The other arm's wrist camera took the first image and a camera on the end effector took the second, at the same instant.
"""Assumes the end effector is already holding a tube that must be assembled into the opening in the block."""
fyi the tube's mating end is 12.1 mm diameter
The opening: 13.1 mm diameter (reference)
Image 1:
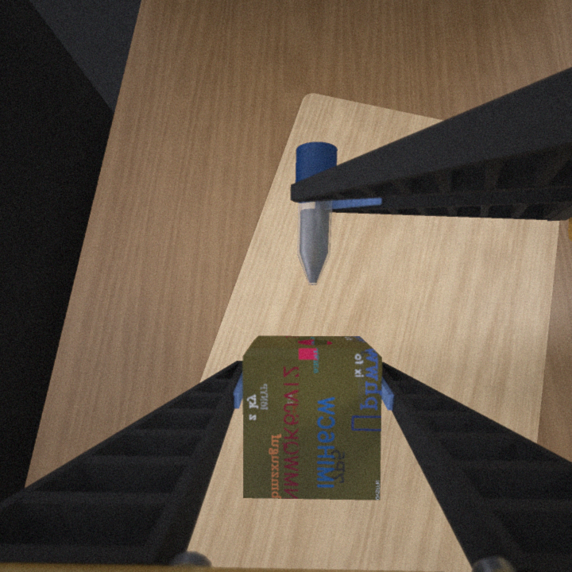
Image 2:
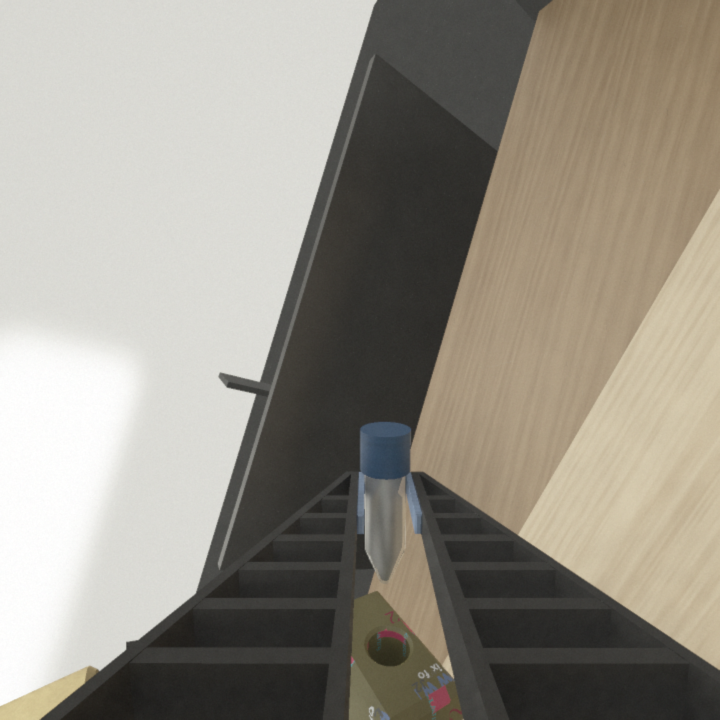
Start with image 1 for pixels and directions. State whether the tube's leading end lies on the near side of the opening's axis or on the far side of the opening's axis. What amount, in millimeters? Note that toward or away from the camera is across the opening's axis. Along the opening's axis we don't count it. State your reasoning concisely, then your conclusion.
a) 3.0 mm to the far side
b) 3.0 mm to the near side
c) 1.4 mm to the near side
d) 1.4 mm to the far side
Image 1: tip at [312, 284], opening at [315, 340]
Image 2: tip at [384, 580], opening at [388, 644]
Let g be the gap along the axis, d the offset away from image 1's camera, and s the offset to the right in image 1
s ≈ -0.9 mm
In image 1 it looks 20.0 mm out along the axis: 0.98 g + 0.21 d = 20.0
In image 2 it looks -1.7 mm across the axis (right is positive): 0.85 d + 0.52 s = -1.7
Solving: g = 20.7 mm, d = -1.4 mm
=> c

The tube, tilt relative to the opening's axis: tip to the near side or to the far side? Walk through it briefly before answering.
Tip at [312, 284]
30 mm back along its center line: [315, 200]
If it were straight, that would be at [313, 201]
The difference has a component of 0.7 px to the near side
At about 0.73 px/mm, that's 0.7 / 0.73 = 1.0 mm
Its tail end leans asin(1.0 / 30) = 2° that way, so its tip points to the far side
=> far side

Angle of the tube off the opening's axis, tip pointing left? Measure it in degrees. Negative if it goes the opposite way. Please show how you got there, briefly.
Tip at [312, 284]
30 mm back along its center line: [315, 200]
If it were straight, that would be at [313, 201]
The difference has a component of 2.0 px right
At about 2.81 px/mm, that's 2.0 / 2.81 = 0.7 mm
Its tail end leans asin(0.7 / 30) = 1° that way, so its tip points left
=> 1

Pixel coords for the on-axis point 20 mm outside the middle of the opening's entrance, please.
[315, 286]

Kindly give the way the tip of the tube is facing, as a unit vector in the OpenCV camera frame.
[-0.02, 1.00, 0.07]

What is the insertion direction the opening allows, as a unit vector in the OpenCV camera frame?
[0.00, 1.00, 0.04]

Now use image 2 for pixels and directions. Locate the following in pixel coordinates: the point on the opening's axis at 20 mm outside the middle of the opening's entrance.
[390, 583]

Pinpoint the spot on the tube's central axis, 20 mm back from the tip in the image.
[385, 518]

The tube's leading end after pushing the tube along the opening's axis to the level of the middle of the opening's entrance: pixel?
[383, 643]

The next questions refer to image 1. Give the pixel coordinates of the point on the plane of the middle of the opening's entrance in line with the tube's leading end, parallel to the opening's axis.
[312, 341]
